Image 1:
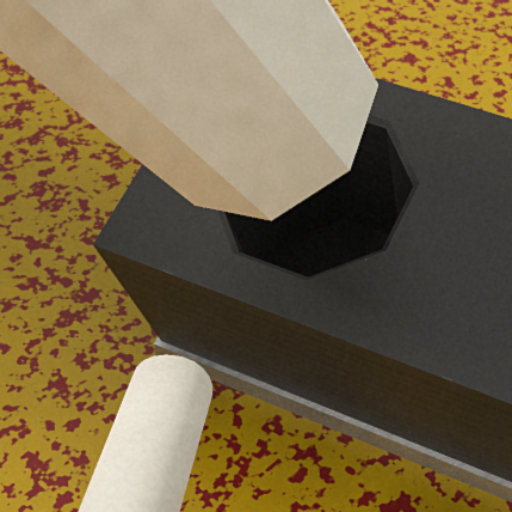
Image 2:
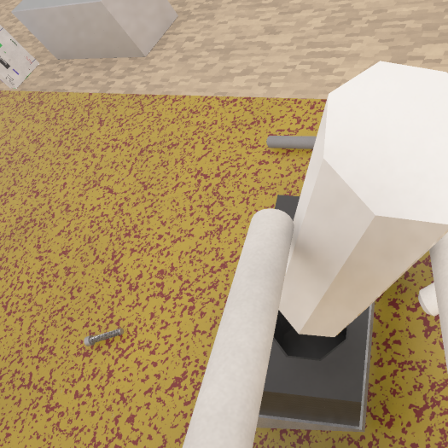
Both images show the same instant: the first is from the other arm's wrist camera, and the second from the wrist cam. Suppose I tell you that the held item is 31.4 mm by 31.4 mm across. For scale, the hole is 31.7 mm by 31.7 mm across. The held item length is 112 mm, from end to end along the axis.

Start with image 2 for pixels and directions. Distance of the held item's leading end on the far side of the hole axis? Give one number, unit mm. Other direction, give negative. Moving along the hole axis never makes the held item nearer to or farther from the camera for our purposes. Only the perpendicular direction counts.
-2
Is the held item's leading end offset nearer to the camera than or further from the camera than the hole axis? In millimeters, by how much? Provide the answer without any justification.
2 mm nearer
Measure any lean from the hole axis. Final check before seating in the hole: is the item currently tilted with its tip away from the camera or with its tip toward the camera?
It is tilted with its tip 13° away from the camera.
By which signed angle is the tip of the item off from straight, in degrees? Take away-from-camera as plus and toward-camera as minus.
+13°
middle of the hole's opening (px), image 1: [313, 185]
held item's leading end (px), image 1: [267, 113]
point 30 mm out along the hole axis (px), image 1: [282, 70]
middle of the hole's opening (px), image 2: [309, 319]
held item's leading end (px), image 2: [319, 292]
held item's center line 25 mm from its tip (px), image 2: [331, 274]
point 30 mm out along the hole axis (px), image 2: [304, 286]
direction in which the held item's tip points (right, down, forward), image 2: [-0.17, 0.40, 0.90]
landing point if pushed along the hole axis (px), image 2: [322, 321]
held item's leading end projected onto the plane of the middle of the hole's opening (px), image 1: [297, 211]
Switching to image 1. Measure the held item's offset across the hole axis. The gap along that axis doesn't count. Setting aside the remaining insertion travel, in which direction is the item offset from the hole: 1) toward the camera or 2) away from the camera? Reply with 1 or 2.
1
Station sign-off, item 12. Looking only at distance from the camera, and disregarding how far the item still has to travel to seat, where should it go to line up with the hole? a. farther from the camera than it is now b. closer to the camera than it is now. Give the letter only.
a
